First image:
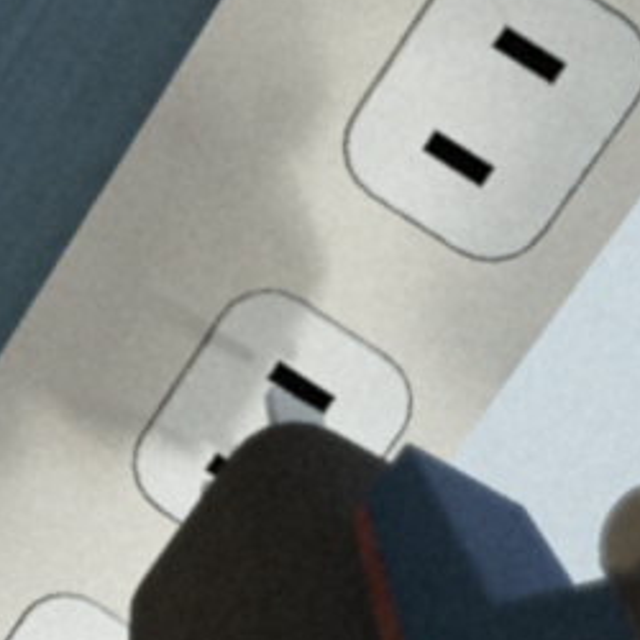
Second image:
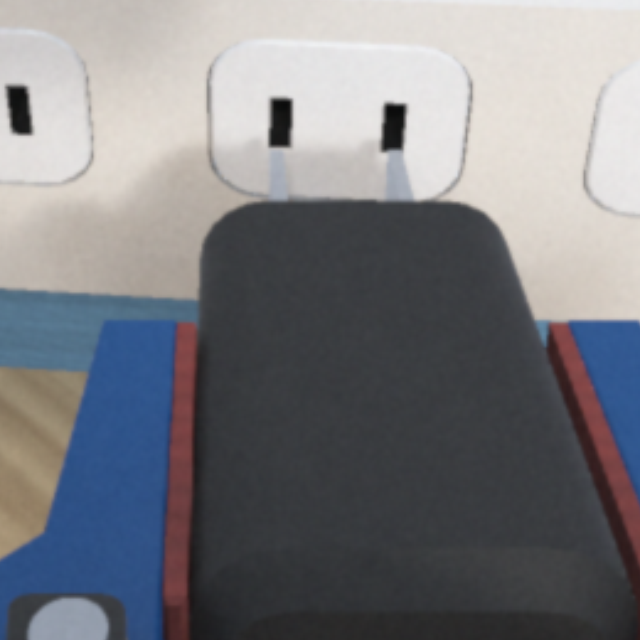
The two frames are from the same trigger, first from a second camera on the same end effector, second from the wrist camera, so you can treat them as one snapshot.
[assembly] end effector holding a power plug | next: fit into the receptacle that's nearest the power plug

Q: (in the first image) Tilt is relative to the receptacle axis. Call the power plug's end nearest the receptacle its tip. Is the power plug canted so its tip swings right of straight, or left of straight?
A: Left
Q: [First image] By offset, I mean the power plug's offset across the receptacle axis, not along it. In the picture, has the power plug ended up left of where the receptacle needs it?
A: Yes
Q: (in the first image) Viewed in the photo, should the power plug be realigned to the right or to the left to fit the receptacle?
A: Right
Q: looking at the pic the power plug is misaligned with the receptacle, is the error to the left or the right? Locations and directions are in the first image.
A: to the left
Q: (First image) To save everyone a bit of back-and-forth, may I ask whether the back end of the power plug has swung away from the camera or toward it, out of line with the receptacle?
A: Away
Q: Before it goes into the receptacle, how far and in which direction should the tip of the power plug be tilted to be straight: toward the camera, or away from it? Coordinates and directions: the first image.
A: 9° away from the camera
